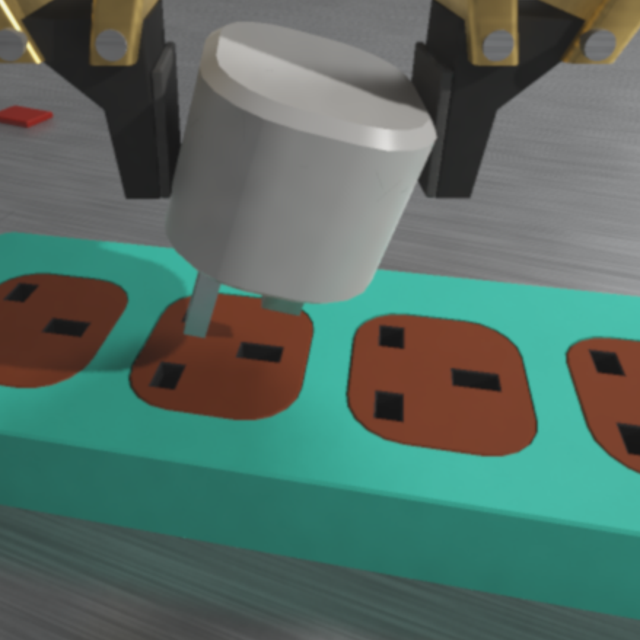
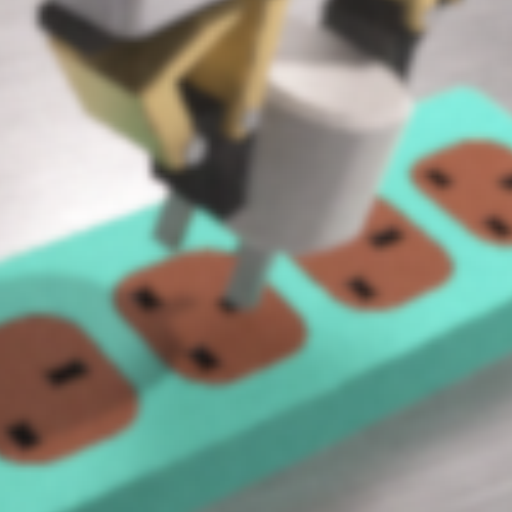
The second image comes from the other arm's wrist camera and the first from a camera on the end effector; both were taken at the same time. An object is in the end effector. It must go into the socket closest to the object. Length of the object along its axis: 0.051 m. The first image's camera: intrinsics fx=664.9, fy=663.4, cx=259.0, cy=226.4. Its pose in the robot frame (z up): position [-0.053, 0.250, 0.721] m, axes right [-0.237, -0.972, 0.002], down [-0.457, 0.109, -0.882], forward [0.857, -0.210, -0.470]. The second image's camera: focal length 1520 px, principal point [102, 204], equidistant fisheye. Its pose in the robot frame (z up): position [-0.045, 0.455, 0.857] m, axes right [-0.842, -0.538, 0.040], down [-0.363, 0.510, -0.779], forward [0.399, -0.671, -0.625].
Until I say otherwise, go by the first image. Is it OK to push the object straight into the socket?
Not yet. Tilt the object's upper end 14.8° left and 5.4° away from the camera, pivoting on its lower end. Roll it 11.7° clockwise, as seen from its upper end. Shift the object 4.1 mm left and 0.6 mm away from the camera. Then slide it straight in.
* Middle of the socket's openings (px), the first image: [225, 347]
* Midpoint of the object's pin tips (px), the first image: [244, 300]
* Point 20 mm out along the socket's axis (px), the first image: [223, 268]
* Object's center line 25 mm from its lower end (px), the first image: [278, 199]
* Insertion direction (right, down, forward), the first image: [0.00, 0.88, 0.47]
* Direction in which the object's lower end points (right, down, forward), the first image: [-0.26, 0.81, 0.52]
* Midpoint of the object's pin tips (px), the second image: [229, 262]
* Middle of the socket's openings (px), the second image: [209, 313]
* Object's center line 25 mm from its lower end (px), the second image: [267, 166]
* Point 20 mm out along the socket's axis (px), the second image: [217, 243]
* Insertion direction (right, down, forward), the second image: [-0.04, 0.78, 0.63]
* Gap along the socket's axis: 12.6 mm
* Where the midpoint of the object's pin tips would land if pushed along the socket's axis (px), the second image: [223, 305]
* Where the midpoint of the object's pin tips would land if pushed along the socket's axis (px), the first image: [245, 348]
